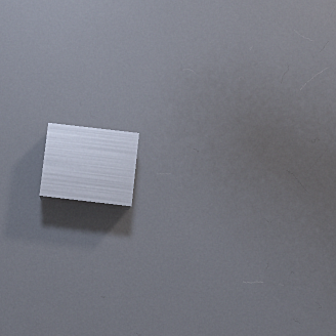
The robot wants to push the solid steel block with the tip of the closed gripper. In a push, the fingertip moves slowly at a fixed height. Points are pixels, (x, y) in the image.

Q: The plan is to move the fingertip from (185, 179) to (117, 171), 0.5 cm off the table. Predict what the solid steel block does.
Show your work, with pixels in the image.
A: In the image, it goes mostly left.
The center of mass is at (88, 167).
The push's line passes through the center of mass.
Pushing left, through the center of mass, slides it with almost no turn.
Answer: It slides along with almost no turn.
